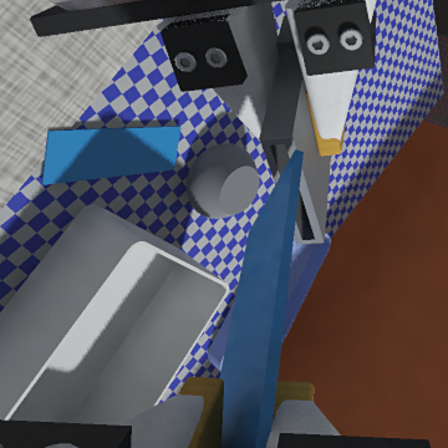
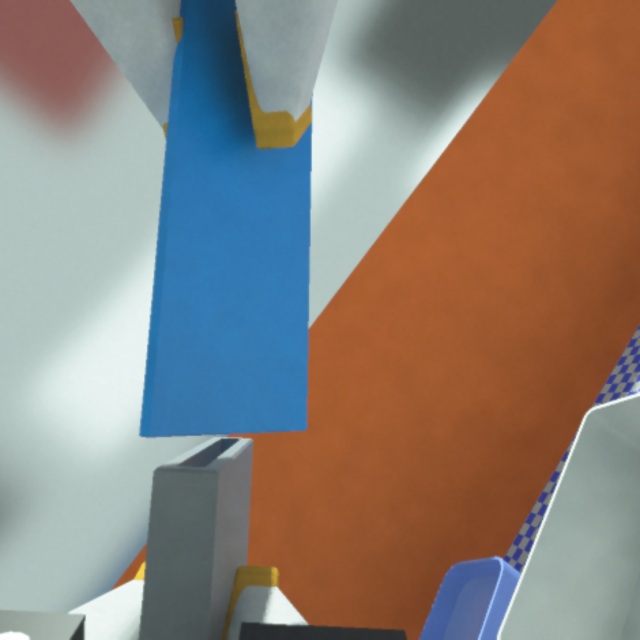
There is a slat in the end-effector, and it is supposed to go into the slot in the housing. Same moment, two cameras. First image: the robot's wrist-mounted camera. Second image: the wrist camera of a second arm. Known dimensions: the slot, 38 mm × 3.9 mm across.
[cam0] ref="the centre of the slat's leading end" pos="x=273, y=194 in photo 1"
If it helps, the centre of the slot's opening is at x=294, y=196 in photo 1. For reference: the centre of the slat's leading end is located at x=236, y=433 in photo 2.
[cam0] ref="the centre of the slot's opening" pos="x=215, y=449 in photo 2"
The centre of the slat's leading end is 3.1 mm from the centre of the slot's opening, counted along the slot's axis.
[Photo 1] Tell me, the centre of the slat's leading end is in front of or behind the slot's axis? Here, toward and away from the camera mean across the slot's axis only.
In front
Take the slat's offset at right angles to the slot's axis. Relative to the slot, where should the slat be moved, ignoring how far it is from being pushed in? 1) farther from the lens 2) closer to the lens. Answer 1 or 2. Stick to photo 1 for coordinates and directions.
1
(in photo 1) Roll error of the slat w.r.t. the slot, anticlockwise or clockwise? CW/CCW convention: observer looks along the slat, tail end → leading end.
Clockwise
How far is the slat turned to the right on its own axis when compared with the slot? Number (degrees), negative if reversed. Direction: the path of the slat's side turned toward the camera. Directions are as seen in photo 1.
+34
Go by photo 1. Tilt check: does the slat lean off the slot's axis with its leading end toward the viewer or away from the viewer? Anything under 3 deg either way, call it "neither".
neither
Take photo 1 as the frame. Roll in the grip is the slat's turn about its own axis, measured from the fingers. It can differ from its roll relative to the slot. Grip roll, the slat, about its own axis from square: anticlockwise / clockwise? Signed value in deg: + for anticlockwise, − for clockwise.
-22
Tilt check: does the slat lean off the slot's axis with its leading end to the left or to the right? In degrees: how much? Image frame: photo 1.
1 deg left
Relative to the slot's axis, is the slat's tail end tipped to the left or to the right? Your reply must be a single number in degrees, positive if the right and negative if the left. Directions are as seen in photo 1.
+1
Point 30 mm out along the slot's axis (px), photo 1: x=278, y=303
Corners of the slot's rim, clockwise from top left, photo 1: x=269, y=145, x=285, y=144, x=315, y=239, x=302, y=240
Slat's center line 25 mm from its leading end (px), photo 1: x=258, y=285
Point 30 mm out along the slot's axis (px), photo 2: x=226, y=270
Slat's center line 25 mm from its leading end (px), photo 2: x=244, y=276
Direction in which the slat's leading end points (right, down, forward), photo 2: [-0.03, 0.97, -0.24]
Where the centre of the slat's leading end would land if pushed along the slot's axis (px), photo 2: x=235, y=454
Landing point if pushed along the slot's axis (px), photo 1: x=275, y=185
